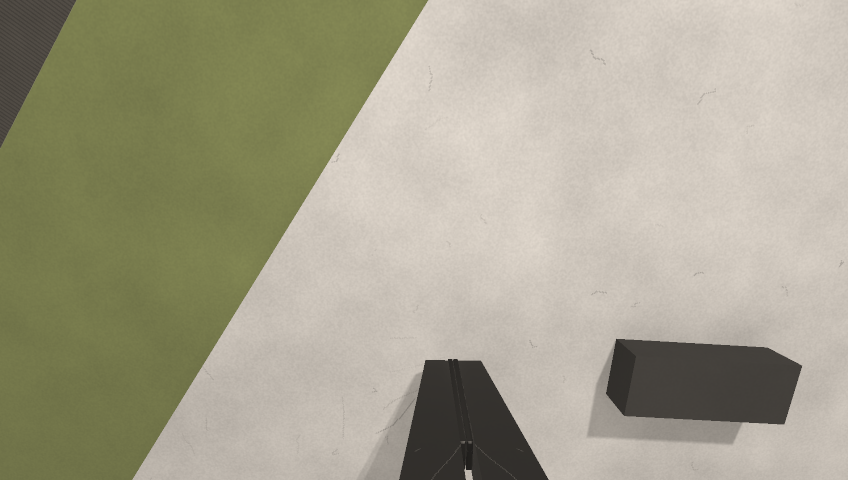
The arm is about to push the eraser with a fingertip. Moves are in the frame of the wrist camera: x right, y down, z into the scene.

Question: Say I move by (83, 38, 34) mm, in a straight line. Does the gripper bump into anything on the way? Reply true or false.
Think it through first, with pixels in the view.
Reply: Path of the gripper's tip: (452, 369) to (648, 430)
Height above the table: 5 mm to -21 mm
After 18 mm, a finger hits the table at (499, 373).
Answer: true

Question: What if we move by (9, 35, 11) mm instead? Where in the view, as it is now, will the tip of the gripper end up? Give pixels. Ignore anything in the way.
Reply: (477, 458)
